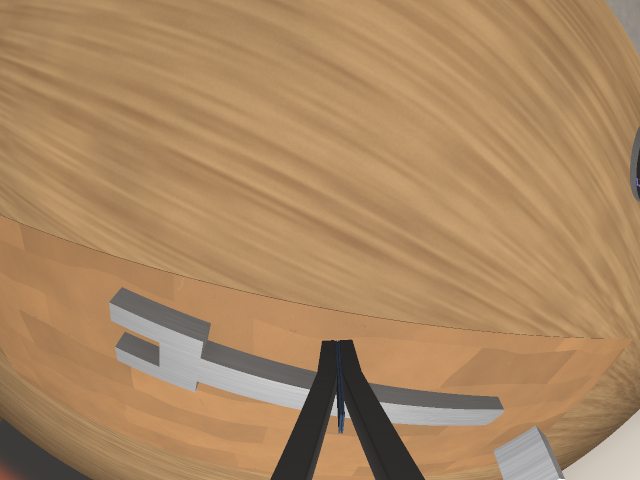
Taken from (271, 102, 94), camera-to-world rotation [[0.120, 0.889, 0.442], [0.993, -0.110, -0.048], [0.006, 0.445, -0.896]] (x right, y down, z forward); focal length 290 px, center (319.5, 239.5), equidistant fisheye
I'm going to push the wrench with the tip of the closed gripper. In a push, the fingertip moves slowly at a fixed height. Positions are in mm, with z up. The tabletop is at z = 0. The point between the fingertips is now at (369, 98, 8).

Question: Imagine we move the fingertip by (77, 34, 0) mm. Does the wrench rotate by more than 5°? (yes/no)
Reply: yes

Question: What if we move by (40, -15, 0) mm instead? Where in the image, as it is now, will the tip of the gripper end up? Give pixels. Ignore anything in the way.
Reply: (314, 401)

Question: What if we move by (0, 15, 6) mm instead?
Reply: (373, 357)
